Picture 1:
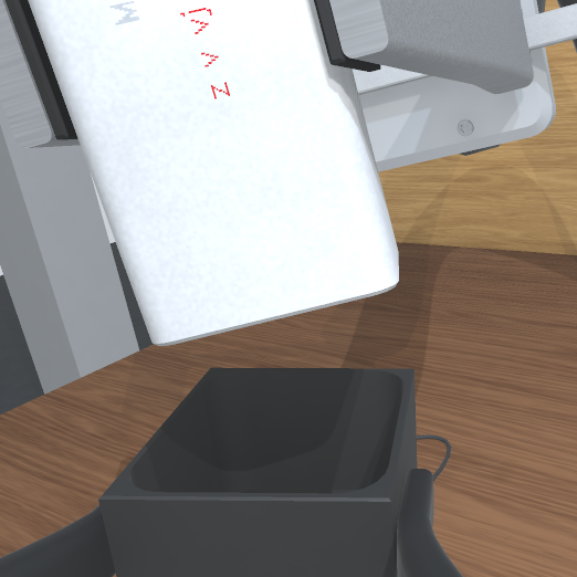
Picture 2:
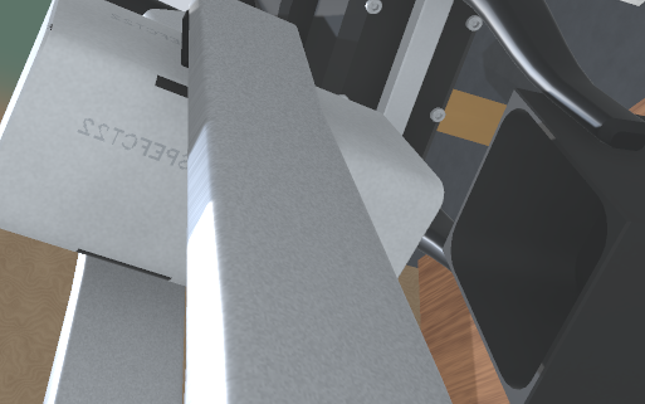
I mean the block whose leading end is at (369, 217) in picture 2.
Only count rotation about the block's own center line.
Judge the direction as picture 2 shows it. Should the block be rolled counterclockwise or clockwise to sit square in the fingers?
clockwise
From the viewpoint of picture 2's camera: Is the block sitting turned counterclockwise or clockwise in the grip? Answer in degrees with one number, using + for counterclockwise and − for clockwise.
16
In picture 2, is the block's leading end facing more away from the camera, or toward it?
away
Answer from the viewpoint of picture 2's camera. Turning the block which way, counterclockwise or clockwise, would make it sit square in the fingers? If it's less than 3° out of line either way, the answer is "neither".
clockwise
